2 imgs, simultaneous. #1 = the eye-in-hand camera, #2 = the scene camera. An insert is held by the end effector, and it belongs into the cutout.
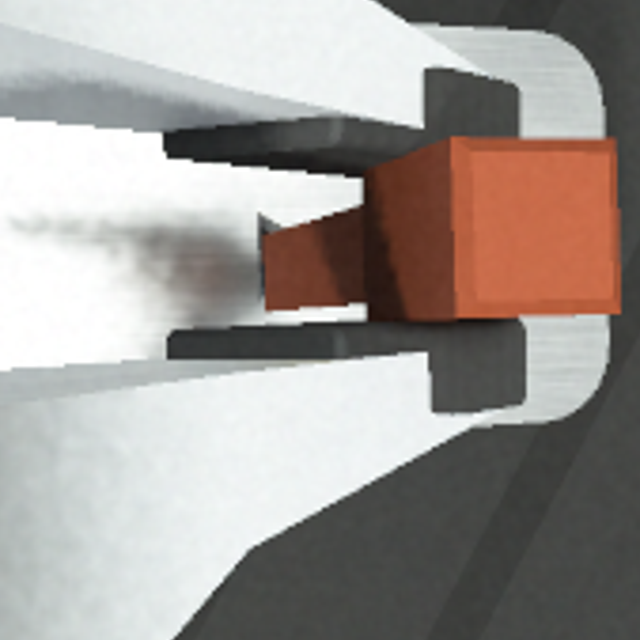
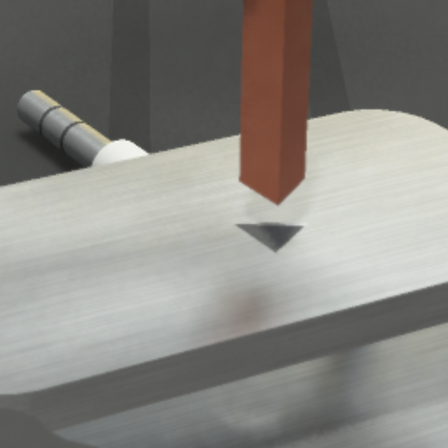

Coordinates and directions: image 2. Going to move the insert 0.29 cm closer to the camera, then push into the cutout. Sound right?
No. That move goes the wrong way. Swing the insert's rear end 4° right, pivoting on its leading end. Shift the insert 0.29 cm farther from the camera. Then slide it straight in.
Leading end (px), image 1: x=285, y=273
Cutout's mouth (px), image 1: x=283, y=255
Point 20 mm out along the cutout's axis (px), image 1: x=341, y=249
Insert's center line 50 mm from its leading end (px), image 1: x=427, y=247
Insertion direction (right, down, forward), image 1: [-0.40, 0.02, 0.91]
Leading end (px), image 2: x=274, y=190
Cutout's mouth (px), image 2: x=271, y=232
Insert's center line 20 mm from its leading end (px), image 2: x=278, y=42
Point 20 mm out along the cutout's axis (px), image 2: x=288, y=88
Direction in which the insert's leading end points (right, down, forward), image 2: [0.07, 0.84, 0.54]
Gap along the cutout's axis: 0.74 cm
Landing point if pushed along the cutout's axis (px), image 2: x=267, y=242
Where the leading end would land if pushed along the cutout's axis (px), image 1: x=266, y=274
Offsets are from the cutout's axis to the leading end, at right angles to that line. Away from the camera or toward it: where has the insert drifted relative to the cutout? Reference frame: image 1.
Toward it
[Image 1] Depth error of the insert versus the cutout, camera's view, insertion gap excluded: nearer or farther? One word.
nearer
